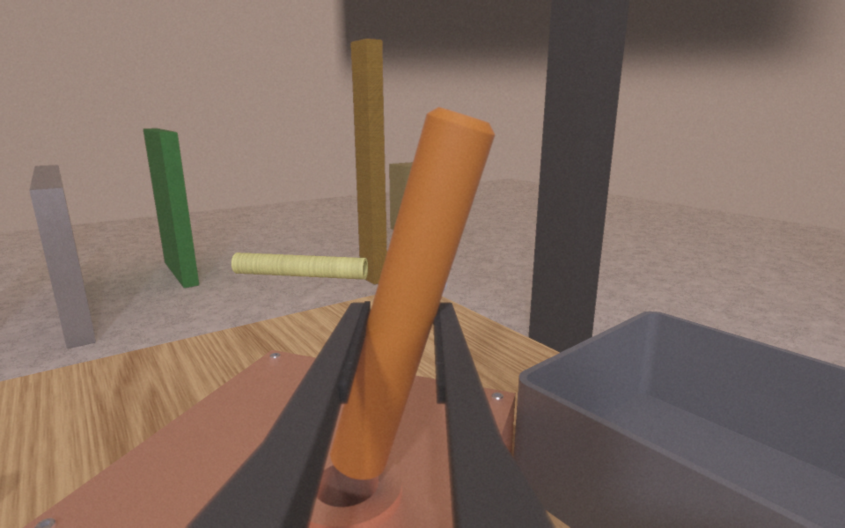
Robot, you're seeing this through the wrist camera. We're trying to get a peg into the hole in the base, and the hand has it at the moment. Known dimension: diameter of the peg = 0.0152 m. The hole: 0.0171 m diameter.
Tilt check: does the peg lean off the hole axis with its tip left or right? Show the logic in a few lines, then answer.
Tip at (356, 464)
50 mm back along its center line: (407, 297)
If it were straight, that would be at (348, 288)
The difference has a component of 58.4 px right
At about 4.22 px/mm, that's 58.4 / 4.22 = 13.8 mm
Its back end leans asin(13.8 / 50) = 16° that way, so its tip points left
Answer: Left
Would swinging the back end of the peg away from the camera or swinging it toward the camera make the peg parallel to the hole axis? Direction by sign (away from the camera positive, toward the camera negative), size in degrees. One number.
4
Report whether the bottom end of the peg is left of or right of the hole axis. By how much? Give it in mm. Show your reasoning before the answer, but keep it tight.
Tip at (356, 464), hole at (346, 483)
Gap along the axis ≈ 3.7 mm
Pushed straight in, it lands at (357, 475)
Its miss has a component of 11.1 px right
Scale that way ≈ 3.8 px/mm
Offset = 11.1 / 3.8 = 2.9 mm
Answer: 2.9 mm right
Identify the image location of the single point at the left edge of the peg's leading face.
(335, 461)
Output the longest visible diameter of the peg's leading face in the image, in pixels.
42
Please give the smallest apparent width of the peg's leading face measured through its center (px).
29
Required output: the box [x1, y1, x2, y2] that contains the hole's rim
[313, 461, 378, 507]
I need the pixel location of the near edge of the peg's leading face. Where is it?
(357, 479)
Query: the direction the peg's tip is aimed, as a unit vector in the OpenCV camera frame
[-0.28, 0.91, 0.31]
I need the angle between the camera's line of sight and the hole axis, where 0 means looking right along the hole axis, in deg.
50
